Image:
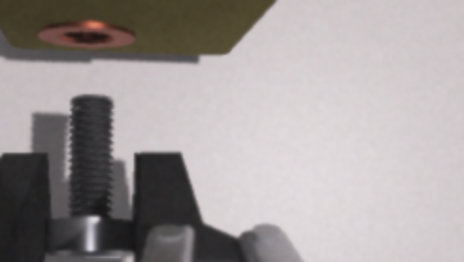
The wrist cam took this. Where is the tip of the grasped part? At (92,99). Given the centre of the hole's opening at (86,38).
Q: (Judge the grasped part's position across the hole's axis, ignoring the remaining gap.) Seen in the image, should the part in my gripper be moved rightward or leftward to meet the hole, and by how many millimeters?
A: Leftward, 1.8 mm
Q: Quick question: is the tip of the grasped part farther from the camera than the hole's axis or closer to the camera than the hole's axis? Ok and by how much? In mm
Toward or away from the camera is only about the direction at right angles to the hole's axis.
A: closer, 0.8 mm
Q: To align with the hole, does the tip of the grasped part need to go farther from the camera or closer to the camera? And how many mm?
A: farther, 0.8 mm
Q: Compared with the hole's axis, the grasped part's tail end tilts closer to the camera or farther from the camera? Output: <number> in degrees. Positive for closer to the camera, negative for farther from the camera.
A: 7
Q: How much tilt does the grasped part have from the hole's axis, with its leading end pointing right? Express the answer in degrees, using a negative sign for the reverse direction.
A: -1
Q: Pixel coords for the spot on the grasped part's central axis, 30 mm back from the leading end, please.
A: (90,238)
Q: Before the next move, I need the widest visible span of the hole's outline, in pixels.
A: 50 px
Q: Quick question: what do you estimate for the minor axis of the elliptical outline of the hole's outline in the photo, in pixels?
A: 11 px
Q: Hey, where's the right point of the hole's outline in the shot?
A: (111,39)
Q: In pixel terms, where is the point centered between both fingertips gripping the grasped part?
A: (92,192)
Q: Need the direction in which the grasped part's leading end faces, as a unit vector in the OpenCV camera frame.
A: [0.00, -0.98, 0.22]
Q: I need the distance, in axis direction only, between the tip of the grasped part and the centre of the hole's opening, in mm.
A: 13.8 mm
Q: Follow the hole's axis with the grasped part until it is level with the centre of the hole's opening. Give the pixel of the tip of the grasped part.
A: (94,37)
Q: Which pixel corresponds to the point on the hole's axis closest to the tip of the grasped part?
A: (84,99)
